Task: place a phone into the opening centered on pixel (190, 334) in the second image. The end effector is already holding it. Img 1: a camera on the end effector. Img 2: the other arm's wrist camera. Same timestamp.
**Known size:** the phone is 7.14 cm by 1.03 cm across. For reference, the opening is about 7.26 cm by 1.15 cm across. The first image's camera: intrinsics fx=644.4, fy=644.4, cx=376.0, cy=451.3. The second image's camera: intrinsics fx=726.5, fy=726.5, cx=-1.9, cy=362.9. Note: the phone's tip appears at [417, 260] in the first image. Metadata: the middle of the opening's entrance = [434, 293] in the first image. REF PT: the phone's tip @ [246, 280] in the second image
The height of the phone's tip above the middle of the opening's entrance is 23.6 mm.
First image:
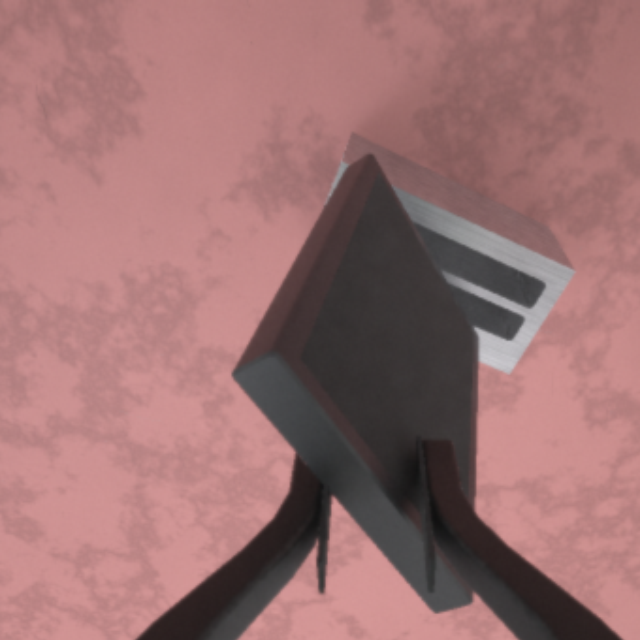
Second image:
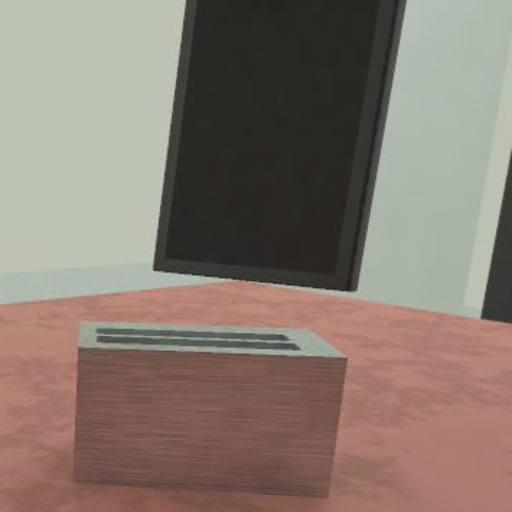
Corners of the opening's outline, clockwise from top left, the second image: [96, 327], [283, 334], [291, 341], [96, 333]
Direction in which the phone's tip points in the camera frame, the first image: [0.13, -0.64, 0.76]
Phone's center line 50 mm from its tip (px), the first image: [401, 336]
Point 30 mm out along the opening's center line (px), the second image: [196, 256]
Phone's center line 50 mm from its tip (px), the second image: [268, 135]

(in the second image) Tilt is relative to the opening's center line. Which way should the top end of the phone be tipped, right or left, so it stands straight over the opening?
It should be tipped left.

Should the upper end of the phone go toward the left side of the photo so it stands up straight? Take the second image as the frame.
Yes
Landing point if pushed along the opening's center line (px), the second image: [240, 345]

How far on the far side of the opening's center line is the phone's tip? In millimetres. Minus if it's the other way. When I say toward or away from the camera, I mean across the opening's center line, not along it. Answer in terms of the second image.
-13.1

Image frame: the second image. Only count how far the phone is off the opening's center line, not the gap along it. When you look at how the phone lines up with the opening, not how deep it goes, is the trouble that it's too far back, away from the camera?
No
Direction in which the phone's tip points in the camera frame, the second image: [-0.09, 0.98, 0.17]

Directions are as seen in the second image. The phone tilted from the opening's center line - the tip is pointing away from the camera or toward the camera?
Toward

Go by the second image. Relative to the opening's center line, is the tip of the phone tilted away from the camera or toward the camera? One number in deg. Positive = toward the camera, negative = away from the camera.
6.3

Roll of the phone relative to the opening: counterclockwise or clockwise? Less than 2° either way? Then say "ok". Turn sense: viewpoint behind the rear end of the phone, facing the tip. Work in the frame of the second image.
Clockwise

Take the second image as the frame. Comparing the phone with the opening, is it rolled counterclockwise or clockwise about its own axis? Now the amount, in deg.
Clockwise, 34.4°
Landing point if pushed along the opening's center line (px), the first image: [415, 236]
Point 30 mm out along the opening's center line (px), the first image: [438, 328]

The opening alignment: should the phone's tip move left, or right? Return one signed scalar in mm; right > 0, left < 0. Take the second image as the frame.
-18.3

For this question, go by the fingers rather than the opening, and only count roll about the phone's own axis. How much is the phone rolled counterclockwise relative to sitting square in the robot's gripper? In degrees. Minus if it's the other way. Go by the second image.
32.0
